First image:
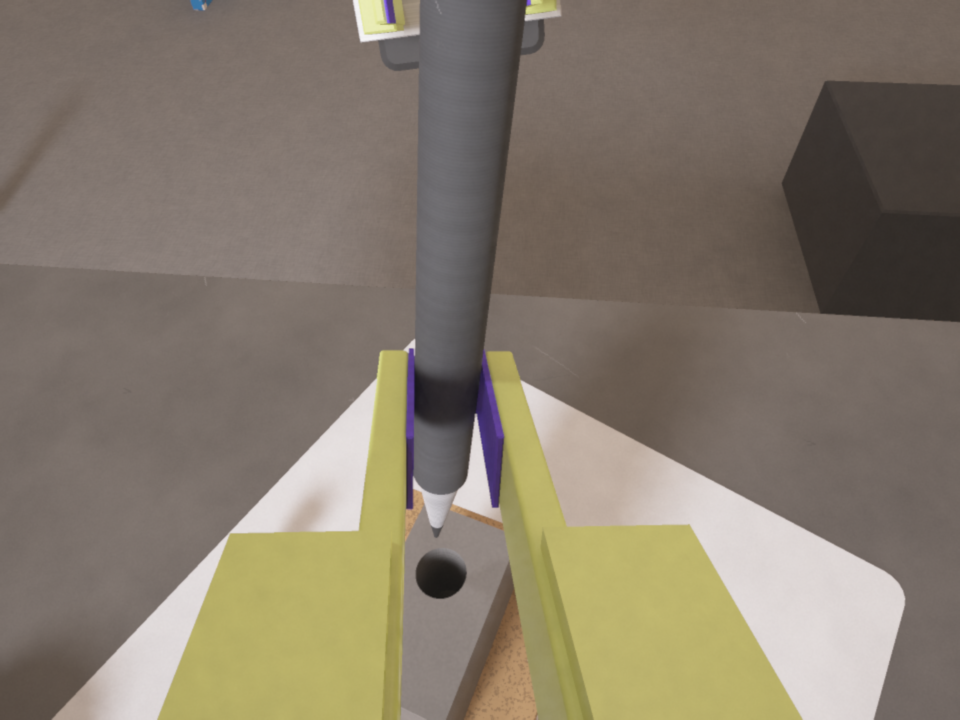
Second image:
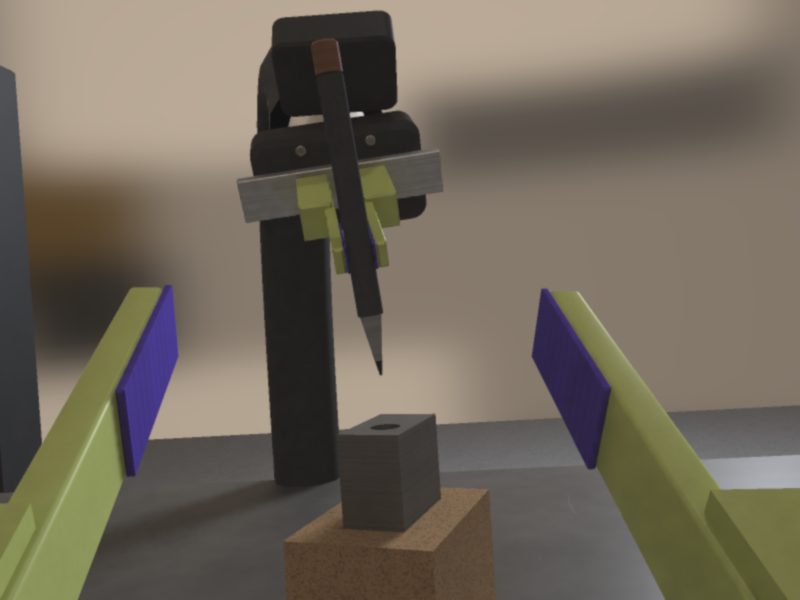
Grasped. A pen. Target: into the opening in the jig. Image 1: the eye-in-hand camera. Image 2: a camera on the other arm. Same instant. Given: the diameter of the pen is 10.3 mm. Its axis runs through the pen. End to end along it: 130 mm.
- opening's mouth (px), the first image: (441, 572)
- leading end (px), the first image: (436, 535)
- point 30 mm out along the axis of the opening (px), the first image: (431, 520)
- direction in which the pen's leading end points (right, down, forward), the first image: [-0.08, 0.69, 0.72]
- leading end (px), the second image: (381, 375)
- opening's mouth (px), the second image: (385, 426)
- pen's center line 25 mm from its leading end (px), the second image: (370, 313)
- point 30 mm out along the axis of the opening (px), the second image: (380, 351)
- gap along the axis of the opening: 0.021 m
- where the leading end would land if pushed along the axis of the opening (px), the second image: (384, 427)
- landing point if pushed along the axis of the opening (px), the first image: (442, 570)
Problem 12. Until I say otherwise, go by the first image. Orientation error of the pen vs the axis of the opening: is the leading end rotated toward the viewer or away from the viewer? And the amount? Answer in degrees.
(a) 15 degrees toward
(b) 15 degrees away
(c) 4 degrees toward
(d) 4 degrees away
c
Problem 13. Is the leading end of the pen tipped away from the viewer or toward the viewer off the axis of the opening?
toward
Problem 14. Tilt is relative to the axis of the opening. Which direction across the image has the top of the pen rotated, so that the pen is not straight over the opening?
Right
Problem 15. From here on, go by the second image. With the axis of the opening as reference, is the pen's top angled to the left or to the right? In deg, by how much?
left, 6 degrees
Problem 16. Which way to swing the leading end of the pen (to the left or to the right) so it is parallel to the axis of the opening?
left
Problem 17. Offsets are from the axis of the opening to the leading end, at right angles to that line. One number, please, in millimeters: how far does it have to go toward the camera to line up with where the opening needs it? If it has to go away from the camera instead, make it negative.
-1 mm
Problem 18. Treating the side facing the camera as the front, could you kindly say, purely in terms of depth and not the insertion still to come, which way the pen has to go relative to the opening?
Toward the back
